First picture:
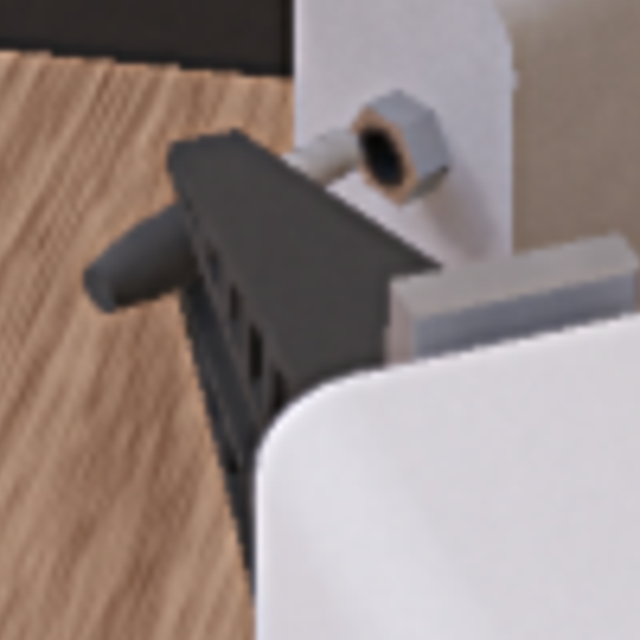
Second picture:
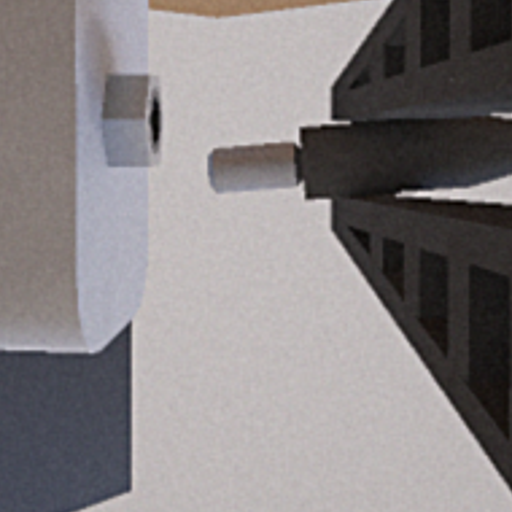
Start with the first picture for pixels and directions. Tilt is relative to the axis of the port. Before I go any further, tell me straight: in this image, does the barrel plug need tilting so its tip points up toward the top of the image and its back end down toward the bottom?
No
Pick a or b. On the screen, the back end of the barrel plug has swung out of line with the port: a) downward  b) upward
a
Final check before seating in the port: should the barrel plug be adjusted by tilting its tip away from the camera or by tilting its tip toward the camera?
It should be adjusted by tilting its tip 3° away from the camera.
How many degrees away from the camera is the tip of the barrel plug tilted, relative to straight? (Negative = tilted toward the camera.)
-3°
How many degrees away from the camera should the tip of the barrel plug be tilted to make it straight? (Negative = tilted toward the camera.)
3°
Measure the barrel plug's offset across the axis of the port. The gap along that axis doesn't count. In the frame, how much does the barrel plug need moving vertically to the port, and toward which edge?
3 mm, toward the bottom edge
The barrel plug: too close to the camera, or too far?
Too close
